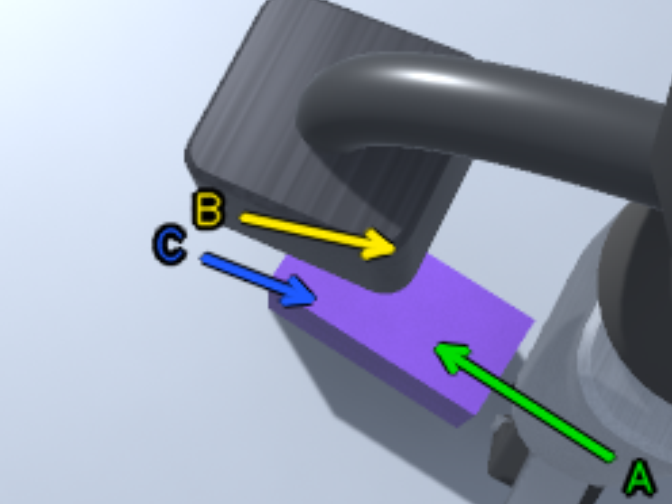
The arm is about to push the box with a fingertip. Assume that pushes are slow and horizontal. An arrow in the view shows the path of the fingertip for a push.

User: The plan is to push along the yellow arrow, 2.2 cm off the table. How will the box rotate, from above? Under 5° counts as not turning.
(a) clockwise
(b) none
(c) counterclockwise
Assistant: a
